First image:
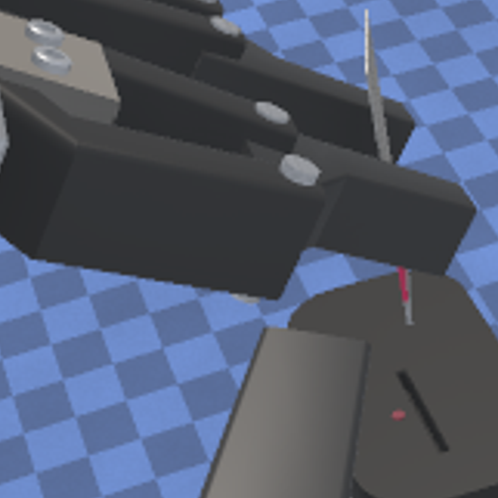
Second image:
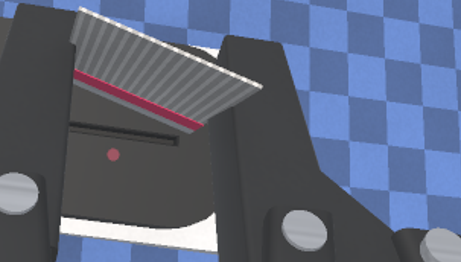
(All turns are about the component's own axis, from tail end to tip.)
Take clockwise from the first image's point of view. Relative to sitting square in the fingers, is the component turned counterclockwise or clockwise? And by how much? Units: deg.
clockwise, 15.6°
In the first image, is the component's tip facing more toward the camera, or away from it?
away
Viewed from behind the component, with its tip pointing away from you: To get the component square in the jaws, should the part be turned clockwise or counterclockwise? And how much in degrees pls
counterclockwise, 15.6°
